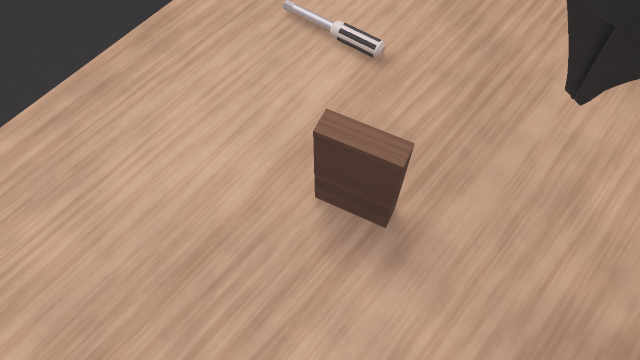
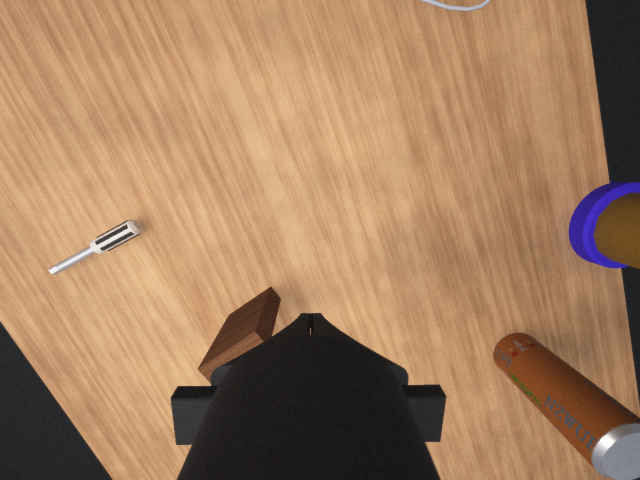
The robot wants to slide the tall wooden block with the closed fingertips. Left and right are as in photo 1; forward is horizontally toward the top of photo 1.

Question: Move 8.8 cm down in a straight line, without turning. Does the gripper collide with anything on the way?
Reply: No.
